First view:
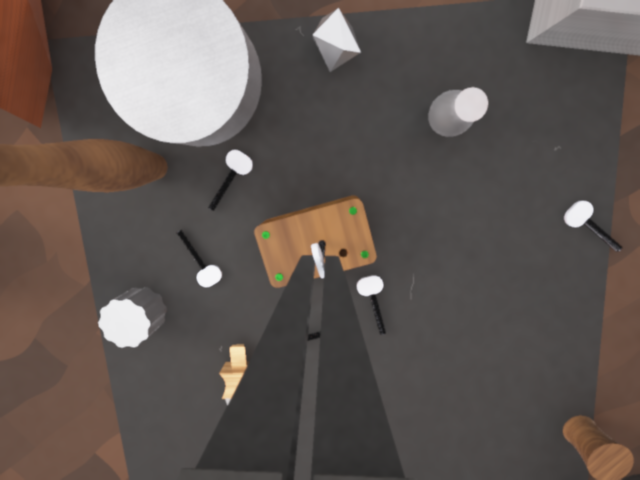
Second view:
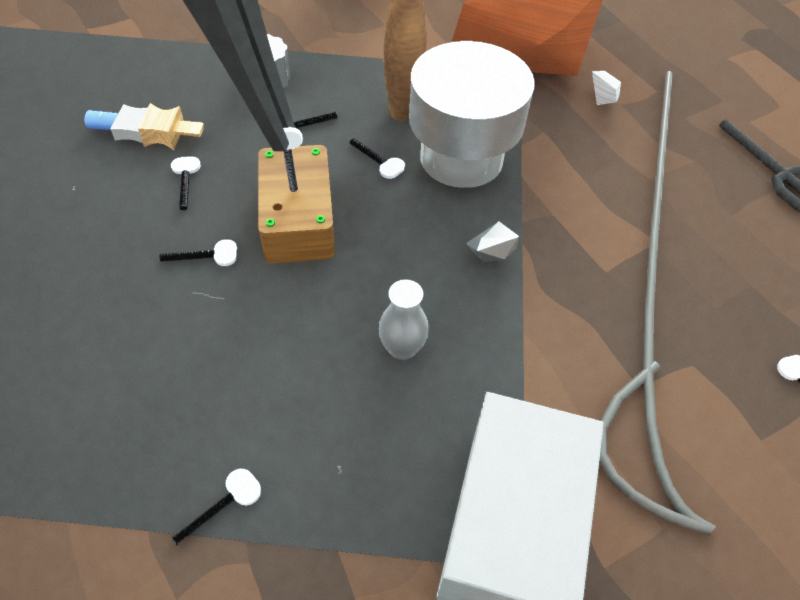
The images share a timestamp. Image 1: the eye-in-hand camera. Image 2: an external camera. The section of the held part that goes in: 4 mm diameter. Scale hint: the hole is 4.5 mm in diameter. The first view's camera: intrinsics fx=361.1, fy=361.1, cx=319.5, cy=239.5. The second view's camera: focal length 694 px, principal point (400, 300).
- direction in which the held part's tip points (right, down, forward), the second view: [0.00, 0.58, 0.81]
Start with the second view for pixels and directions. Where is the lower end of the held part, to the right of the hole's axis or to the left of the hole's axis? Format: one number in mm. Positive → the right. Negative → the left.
8.7
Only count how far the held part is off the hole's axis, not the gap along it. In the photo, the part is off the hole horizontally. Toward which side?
The right side
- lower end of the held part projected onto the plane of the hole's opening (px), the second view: (294, 191)
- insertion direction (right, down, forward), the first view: [0.04, -0.20, 0.98]
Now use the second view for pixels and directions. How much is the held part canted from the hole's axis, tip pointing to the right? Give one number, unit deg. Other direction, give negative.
1
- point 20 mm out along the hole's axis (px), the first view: (344, 263)
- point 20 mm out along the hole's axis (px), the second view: (272, 175)
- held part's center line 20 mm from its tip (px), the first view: (320, 253)
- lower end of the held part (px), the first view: (322, 243)
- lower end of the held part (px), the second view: (293, 189)
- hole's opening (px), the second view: (277, 206)
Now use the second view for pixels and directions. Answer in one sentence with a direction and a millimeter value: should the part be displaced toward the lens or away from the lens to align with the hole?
It should be displaced 8.2 mm toward the lens.
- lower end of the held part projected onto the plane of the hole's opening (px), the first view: (322, 242)
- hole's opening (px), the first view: (343, 253)
